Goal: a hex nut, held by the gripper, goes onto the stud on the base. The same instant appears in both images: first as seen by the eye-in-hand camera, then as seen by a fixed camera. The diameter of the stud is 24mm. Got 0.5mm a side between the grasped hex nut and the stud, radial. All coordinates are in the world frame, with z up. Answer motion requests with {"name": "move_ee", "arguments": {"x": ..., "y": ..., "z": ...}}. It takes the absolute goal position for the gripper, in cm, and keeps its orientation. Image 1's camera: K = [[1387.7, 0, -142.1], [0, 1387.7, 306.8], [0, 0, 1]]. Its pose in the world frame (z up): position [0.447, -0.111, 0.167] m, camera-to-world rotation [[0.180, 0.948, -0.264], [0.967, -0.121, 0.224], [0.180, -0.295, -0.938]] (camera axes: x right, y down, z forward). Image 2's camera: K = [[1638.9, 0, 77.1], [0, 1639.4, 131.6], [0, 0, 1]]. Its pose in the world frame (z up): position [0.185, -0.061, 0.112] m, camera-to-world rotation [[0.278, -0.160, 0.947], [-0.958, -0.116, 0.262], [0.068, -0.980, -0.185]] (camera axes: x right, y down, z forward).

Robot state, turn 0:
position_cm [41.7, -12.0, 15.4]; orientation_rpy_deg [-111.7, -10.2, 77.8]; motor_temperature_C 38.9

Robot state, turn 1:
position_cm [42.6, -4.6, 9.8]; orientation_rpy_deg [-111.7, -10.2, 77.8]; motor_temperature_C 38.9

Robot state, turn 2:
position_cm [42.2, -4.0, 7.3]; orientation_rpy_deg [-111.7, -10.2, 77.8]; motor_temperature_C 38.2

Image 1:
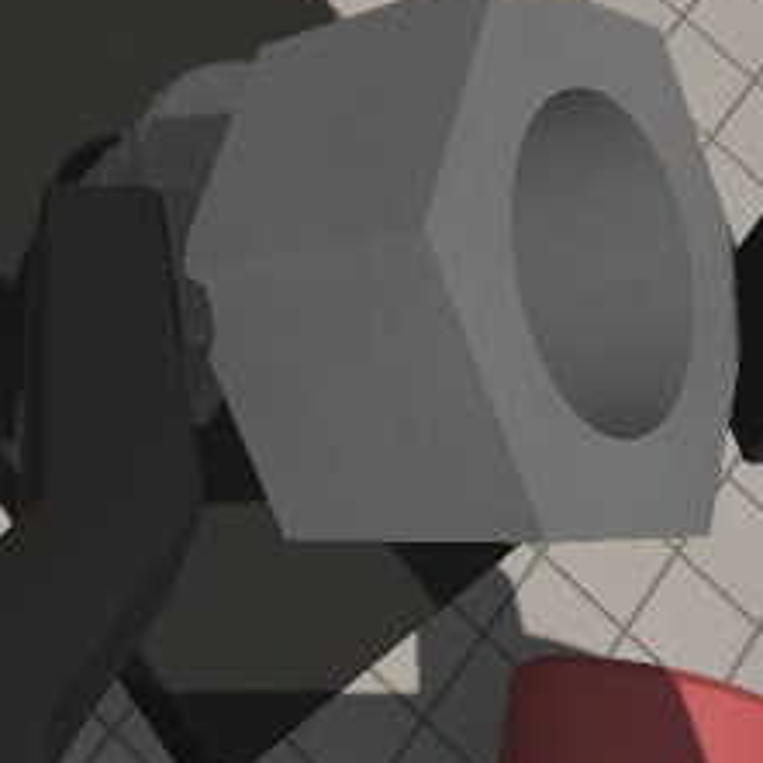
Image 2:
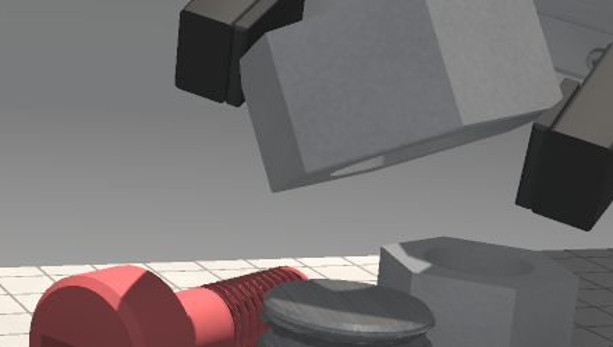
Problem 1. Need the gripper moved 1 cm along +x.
{"name": "move_ee", "arguments": {"x": 43.2, "y": -4.0, "z": 7.3}}

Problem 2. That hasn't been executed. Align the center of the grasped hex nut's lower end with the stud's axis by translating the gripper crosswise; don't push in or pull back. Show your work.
Now at [42.2, -4.0, 7.3]
Move by [-1.9, 0.5, 0.0]
x: 42.2 - 1.9 = 40.3
y: -4.0 + 0.5 = -3.5
z: 7.3 + 0.0 = 7.3
Answer: {"name": "move_ee", "arguments": {"x": 40.3, "y": -3.5, "z": 7.3}}

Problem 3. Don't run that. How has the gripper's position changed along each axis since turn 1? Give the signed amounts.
[-0.4, 0.6, -2.5]
